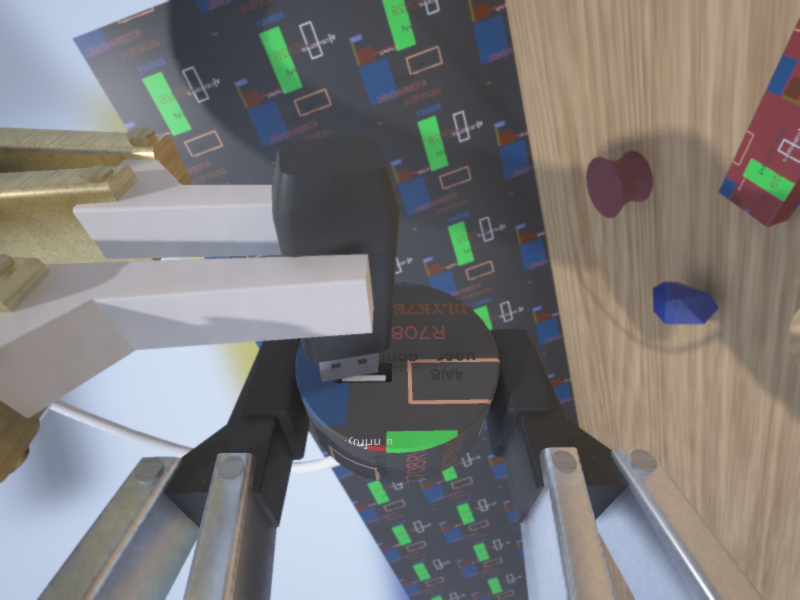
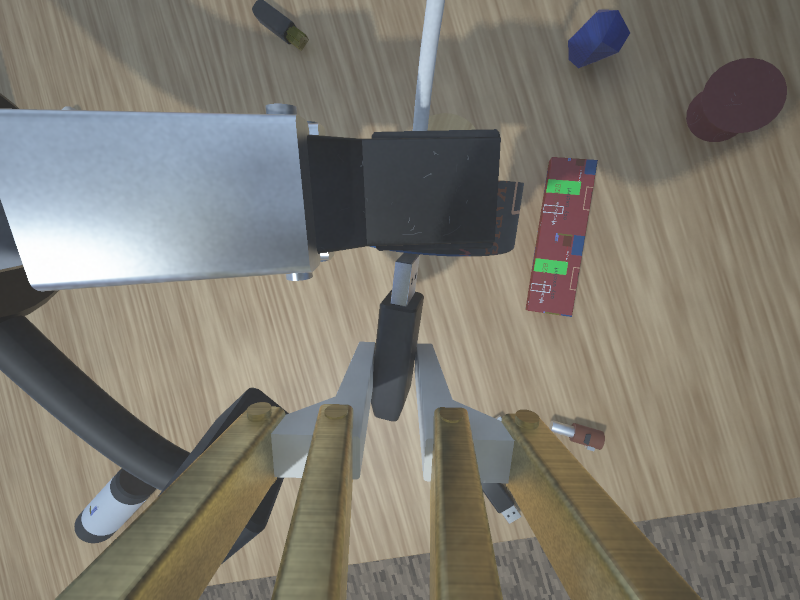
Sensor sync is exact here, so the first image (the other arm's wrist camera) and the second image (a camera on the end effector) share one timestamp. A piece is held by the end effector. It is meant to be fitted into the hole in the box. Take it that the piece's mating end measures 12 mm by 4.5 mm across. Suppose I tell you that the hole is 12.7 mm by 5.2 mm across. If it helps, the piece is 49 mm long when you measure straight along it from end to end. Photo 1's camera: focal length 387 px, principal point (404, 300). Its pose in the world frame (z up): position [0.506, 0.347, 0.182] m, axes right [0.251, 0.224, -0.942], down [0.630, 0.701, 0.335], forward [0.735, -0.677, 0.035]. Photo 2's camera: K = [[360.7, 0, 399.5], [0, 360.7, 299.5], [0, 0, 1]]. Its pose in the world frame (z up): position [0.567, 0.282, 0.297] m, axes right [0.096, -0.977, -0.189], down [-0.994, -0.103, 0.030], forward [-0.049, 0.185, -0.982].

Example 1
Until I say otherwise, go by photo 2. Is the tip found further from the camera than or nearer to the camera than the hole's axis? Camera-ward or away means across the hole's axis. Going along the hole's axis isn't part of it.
Nearer

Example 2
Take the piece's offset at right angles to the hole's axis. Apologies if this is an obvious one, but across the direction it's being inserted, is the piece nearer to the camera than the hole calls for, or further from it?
nearer

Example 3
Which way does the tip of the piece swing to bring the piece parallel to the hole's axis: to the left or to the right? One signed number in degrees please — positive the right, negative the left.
-3

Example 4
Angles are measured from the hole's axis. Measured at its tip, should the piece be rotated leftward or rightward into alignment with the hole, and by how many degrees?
Leftward, 3°

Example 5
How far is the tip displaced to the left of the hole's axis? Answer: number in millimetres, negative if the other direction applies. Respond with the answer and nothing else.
+1

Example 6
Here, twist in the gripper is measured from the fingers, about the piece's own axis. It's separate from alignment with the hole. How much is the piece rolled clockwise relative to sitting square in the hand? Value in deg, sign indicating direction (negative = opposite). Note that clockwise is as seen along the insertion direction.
-13

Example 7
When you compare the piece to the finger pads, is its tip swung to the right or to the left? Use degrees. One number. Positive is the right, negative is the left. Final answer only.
+5

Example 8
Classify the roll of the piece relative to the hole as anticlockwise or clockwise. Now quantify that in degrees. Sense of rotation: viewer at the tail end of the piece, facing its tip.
Anticlockwise, 12°

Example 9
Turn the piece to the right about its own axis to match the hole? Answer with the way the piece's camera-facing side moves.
Yes

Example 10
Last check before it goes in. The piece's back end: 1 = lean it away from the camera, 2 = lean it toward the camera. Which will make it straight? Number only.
2

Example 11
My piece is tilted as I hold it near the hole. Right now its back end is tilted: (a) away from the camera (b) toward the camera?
a

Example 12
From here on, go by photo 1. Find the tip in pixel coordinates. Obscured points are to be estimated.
(348, 368)

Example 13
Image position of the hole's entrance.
(363, 372)

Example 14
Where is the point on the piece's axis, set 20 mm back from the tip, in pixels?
(344, 310)

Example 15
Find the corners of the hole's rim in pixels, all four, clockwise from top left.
(336, 363), (392, 362), (392, 382), (333, 383)

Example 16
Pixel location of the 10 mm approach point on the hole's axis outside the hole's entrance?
(360, 345)

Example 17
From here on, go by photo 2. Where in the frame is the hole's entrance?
(411, 244)

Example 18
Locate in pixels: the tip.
(408, 257)

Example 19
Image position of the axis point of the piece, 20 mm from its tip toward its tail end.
(400, 324)

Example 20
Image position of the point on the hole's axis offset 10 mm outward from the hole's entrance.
(409, 279)

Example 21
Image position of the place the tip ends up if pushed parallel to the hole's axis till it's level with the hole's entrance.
(409, 245)

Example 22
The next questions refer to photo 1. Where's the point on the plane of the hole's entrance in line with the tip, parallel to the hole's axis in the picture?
(350, 376)

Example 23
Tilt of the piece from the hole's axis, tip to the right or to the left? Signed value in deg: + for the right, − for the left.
-3

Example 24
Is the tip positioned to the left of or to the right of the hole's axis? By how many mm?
Left, 3 mm

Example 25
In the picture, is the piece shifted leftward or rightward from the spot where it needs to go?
It's shifted leftward.

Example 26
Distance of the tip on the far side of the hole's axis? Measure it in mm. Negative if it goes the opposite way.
0
